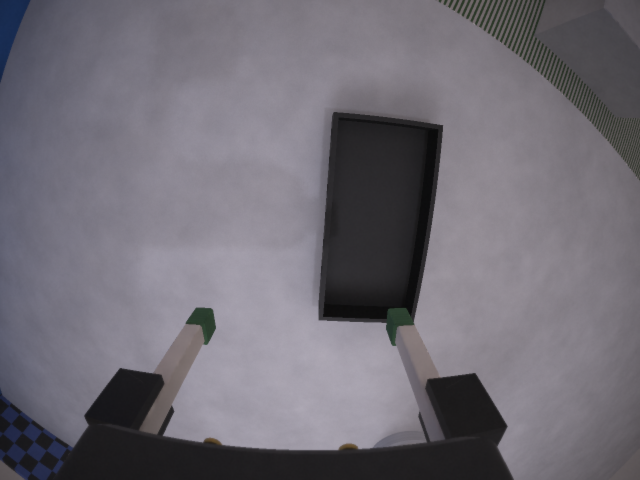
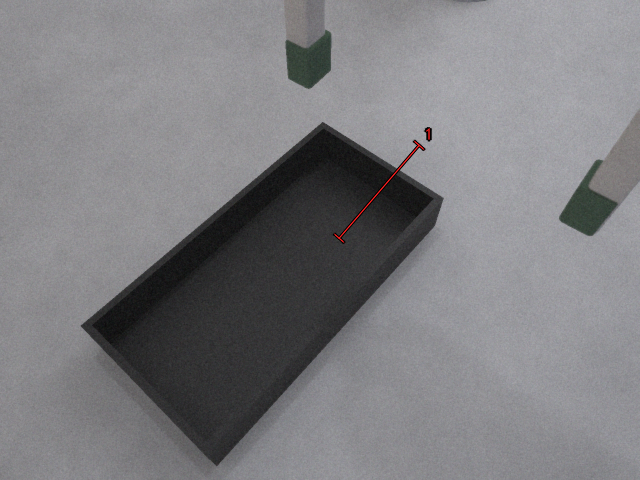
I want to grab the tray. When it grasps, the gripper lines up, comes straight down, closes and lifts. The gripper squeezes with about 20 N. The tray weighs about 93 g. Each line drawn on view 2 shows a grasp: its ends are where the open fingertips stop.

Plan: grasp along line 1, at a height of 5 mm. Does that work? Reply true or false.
true

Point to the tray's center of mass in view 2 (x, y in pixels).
(277, 275)
